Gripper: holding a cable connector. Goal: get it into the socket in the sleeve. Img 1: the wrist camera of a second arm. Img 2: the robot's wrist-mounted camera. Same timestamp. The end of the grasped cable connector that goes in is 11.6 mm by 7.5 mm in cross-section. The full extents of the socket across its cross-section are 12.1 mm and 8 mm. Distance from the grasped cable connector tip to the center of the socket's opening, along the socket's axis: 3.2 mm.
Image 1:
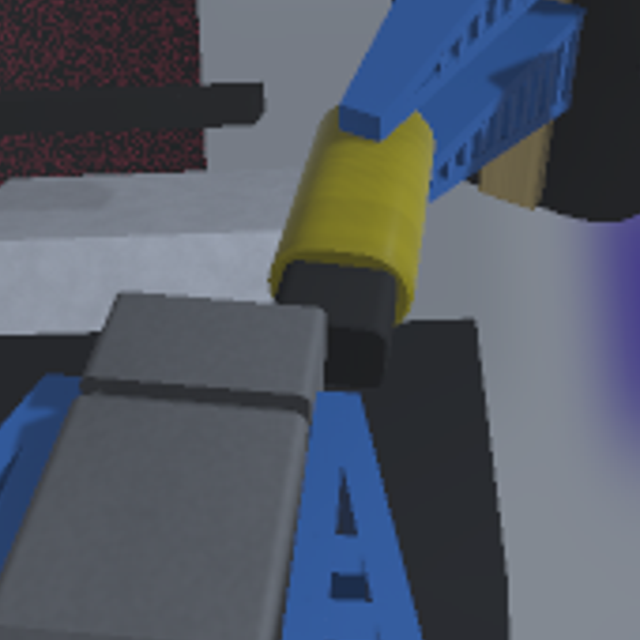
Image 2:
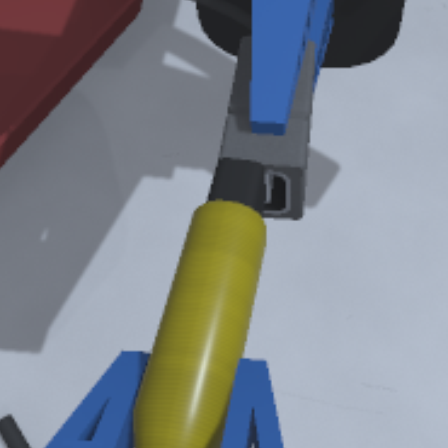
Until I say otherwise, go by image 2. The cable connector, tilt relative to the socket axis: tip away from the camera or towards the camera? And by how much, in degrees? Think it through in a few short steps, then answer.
Tip at (242, 180)
30 mm back along its center line: (194, 371)
If it were straight, that would be at (211, 376)
The difference has a component of 2.8 px towards the camera
At about 2.38 px/mm, that's 2.8 / 2.38 = 1.2 mm
Its tail end leans asin(1.2 / 30) = 2° that way, so its tip points away from the camera
Answer: Away, 2 degrees
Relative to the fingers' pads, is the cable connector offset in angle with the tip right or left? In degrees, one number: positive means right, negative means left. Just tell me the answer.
4
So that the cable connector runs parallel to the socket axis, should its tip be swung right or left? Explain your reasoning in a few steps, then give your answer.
Tip at (242, 180)
30 mm back along its center line: (194, 371)
If it were straight, that would be at (211, 376)
The difference has a component of 17.5 px left
At about 7.79 px/mm, that's 17.5 / 7.79 = 2.2 mm
Its tail end leans asin(2.2 / 30) = 4° that way, so its tip points right
Answer: Left
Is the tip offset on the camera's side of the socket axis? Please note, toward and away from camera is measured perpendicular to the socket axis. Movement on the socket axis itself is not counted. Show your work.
Image 2: tip at (242, 180), socket at (262, 192)
Image 1: tip at (325, 354), socket at (223, 354)
Let g be the gap along the axis, d the offset away from image 2's camera, and s the offset to the right in image 2
s ≈ -3.5 mm
In image 2 it looks -1.6 mm out along the axis: 0.86 g + 0.51 d + 0.01 s = -1.6
In image 1 it looks 9.2 mm across the axis (right is positive): -0.95 d - 0.32 s = 9.2
Solving: g = 3.2 mm, d = -8.5 mm
Answer: Yes
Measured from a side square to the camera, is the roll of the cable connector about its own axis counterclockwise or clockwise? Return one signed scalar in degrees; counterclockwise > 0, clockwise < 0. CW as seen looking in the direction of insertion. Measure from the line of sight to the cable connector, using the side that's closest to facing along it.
11
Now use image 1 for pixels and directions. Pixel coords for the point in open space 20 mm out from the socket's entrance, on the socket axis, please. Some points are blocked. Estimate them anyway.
(263, 207)
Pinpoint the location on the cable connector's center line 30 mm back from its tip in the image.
(368, 171)
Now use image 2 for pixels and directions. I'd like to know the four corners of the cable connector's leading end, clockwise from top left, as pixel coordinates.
(217, 155), (265, 161), (266, 203), (222, 197)
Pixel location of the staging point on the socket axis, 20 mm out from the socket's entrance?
(247, 305)
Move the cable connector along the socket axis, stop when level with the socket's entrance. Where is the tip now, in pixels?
(245, 163)
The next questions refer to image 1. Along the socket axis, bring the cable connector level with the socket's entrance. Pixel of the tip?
(320, 383)
